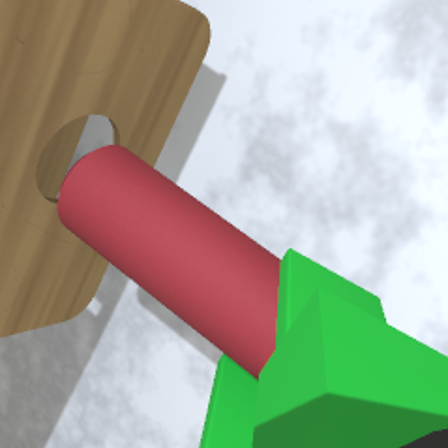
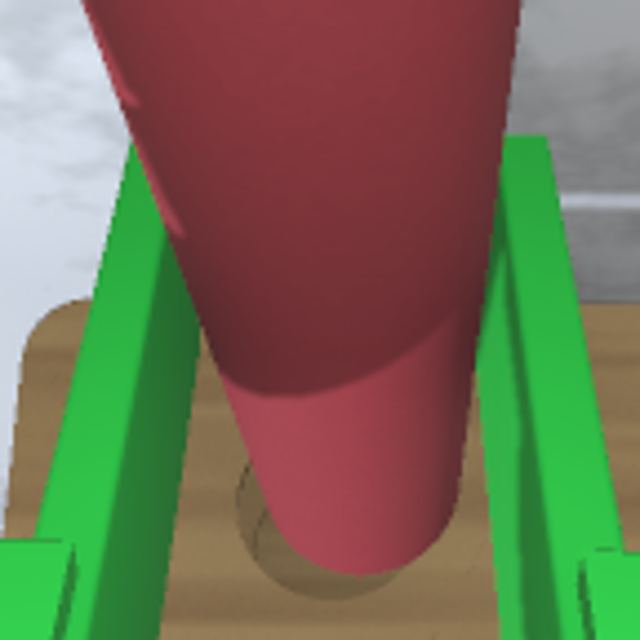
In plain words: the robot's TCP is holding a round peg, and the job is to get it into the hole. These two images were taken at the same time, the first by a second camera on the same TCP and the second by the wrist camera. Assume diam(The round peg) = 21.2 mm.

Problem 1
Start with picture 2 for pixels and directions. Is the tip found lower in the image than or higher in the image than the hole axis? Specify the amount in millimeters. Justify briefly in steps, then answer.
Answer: Tip at (362, 483), hole at (332, 504)
Gap along the axis ≈ 3.8 mm
Pushed straight in, it lands at (362, 492)
Its miss has a component of 11.7 px up in the image
Scale that way ≈ 8.65 px/mm
Offset = 11.7 / 8.65 = 1.4 mm
Answer: higher, 1.4 mm
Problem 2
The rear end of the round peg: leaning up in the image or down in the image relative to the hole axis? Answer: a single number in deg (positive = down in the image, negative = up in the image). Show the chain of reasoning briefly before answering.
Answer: Tip at (362, 483)
50 mm back along its center line: (341, 305)
If it were straight, that would be at (360, 317)
The difference has a component of 12.2 px up in the image
At about 12.14 px/mm, that's 12.2 / 12.14 = 1.0 mm
Its rear end leans asin(1.0 / 50) = 1° that way, so its tip points down in the image
Answer: -1
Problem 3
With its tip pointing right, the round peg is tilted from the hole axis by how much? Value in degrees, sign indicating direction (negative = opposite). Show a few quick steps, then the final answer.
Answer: Tip at (362, 483)
50 mm back along its center line: (341, 305)
If it were straight, that would be at (360, 317)
The difference has a component of 18.2 px left
At about 13.17 px/mm, that's 18.2 / 13.17 = 1.4 mm
Its rear end leans asin(1.4 / 50) = 2° that way, so its tip points right
Answer: 2
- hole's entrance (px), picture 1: (80, 160)
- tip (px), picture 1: (92, 184)
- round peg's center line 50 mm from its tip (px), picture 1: (272, 321)
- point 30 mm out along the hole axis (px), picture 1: (181, 242)
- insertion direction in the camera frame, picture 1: [-0.76, -0.60, 0.24]
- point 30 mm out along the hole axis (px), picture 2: (324, 426)
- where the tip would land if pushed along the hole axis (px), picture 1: (80, 174)
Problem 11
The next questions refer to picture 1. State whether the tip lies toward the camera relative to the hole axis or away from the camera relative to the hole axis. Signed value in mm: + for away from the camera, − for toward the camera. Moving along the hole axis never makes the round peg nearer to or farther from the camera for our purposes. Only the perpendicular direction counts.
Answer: 2.8
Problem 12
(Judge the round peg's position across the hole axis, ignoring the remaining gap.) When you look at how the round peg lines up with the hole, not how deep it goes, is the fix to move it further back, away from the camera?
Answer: No
